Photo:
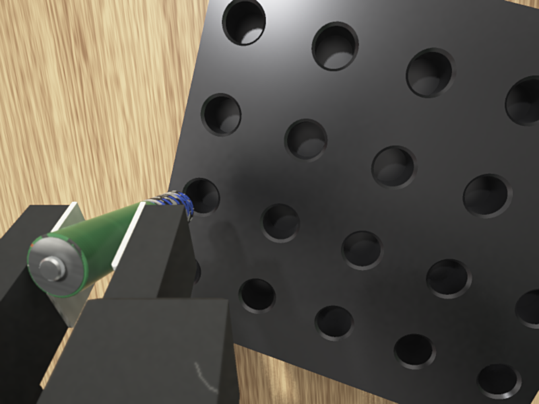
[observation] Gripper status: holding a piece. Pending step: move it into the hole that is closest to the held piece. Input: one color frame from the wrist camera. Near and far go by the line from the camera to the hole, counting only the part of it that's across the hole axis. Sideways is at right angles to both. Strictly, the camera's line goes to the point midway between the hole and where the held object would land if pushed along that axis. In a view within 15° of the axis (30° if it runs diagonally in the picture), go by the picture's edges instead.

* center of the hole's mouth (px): [200, 197]
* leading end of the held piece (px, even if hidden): [176, 209]
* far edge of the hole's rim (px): [186, 205]
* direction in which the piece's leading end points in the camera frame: [0.16, -0.18, 0.97]
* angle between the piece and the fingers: 29 degrees
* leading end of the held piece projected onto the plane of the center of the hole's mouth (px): [208, 191]
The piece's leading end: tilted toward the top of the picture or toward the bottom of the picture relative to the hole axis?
down
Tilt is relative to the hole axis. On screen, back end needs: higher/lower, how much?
Lower, 2°
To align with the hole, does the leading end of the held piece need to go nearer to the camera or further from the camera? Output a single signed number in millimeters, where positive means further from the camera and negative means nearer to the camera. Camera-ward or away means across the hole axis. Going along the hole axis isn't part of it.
3.7
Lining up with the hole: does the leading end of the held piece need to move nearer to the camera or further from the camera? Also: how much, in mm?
further, 3.7 mm
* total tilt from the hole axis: 2 degrees
